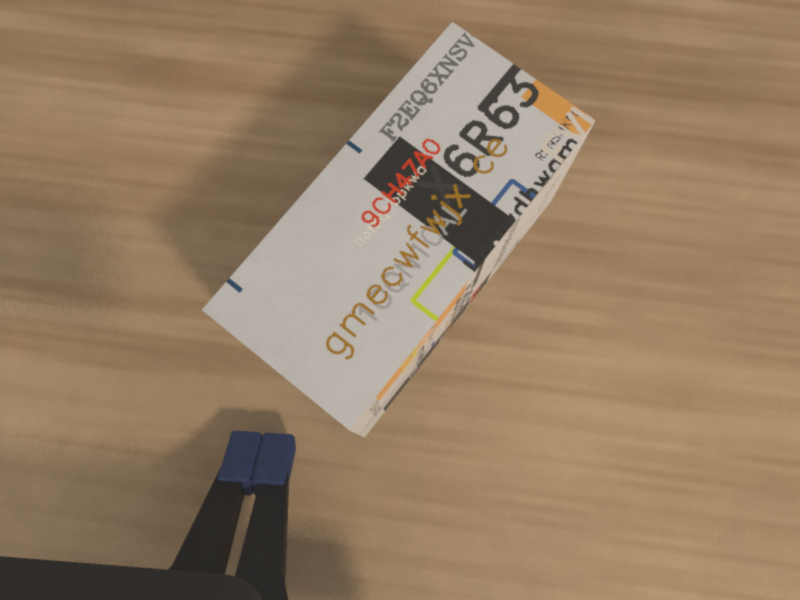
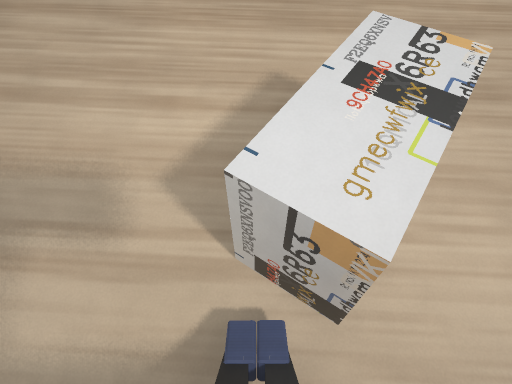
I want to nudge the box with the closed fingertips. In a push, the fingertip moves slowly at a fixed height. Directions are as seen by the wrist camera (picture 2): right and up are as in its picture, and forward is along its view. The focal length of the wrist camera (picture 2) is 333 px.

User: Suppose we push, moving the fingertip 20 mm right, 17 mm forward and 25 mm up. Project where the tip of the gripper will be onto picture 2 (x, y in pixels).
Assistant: (311, 241)

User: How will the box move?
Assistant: It slides along with almost no turn.
